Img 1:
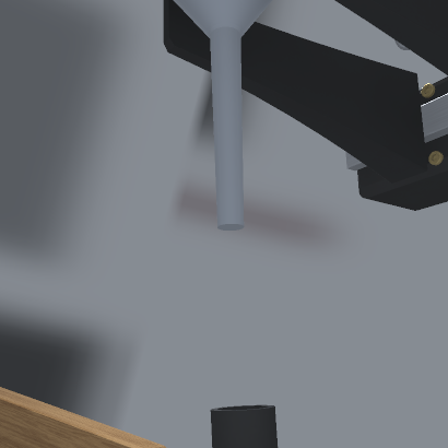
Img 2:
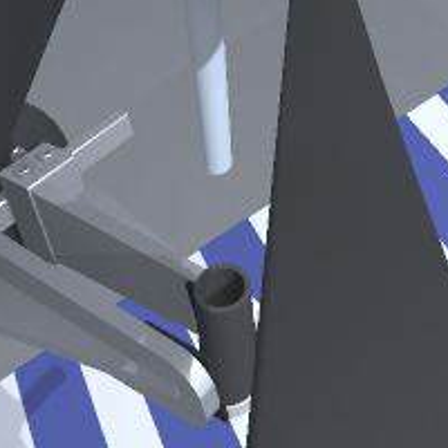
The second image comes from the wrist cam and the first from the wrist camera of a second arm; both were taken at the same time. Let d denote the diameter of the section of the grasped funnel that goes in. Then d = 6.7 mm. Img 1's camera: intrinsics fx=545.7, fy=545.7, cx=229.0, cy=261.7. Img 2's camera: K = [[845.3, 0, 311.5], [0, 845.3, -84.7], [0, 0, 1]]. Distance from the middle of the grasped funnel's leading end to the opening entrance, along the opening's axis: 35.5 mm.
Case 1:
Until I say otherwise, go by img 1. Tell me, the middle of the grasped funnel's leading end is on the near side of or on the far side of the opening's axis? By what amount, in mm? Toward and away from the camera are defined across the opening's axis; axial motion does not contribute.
1 mm to the far side
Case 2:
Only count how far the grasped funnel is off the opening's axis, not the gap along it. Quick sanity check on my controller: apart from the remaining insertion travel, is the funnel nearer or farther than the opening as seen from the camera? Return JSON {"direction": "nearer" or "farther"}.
{"direction": "farther"}
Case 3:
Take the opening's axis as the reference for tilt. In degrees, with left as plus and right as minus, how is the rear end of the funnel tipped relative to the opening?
-2°
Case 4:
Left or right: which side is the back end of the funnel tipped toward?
Right
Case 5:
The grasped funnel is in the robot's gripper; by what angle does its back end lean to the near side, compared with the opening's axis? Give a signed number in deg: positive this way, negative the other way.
-1
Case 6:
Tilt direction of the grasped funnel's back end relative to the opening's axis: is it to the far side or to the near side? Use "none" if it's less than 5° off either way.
none
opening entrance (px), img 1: x=242, y=407
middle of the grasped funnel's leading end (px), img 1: x=230, y=227
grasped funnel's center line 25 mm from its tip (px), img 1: x=227, y=113
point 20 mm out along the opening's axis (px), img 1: x=236, y=302
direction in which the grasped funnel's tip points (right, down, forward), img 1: [0.03, 0.98, -0.20]
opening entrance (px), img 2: x=222, y=287
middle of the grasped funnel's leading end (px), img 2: x=217, y=163
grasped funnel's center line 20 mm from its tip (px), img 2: x=209, y=82
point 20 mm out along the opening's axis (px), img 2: x=217, y=219
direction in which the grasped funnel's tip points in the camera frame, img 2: [0.01, 0.87, 0.50]
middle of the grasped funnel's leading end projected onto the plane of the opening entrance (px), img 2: x=227, y=289
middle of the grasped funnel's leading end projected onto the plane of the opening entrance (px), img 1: x=240, y=407
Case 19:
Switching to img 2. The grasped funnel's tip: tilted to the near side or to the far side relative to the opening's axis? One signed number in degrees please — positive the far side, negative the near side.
2
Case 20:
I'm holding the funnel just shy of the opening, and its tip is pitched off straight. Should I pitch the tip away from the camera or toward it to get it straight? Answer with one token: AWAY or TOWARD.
TOWARD
